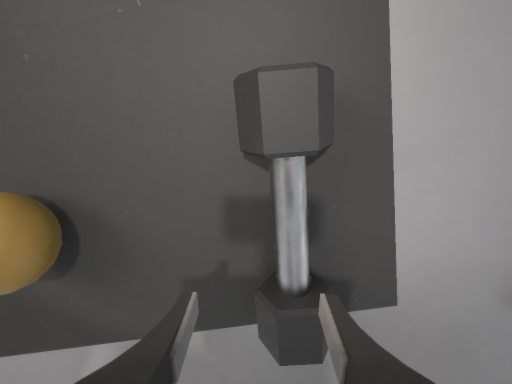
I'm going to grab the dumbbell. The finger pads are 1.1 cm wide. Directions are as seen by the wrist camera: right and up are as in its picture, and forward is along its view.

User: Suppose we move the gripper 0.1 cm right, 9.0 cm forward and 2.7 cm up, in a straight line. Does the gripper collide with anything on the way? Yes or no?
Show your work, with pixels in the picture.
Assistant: Path of the gripper's tip: [258, 303] to [259, 218]
Height above the table: 10.0 cm to 0.6 cm
After 6.4 cm, a finger hits the dumbbell at [298, 243].
Answer: Yes
